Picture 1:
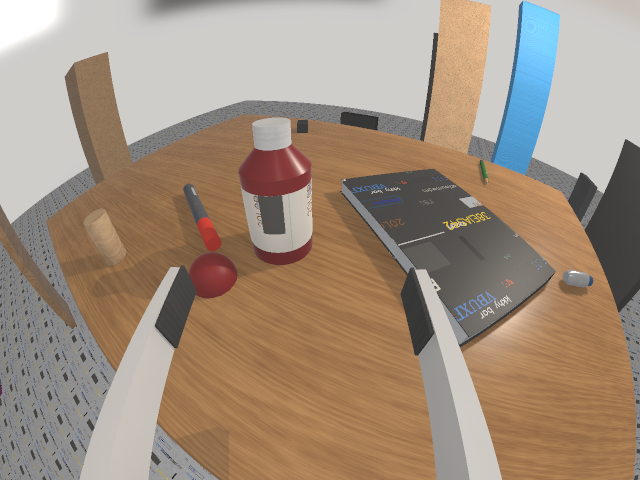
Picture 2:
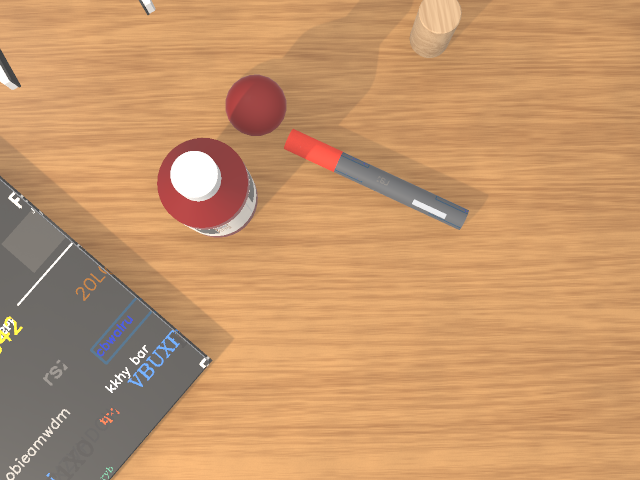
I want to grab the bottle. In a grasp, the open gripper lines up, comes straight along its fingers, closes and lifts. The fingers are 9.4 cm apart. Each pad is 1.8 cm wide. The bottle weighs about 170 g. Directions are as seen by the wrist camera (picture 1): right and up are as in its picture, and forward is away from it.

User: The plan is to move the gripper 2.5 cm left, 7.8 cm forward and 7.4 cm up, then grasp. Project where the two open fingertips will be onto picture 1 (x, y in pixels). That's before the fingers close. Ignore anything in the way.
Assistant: (213, 166) and (335, 163)

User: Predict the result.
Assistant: It's held firmly, and lifts cleanly.
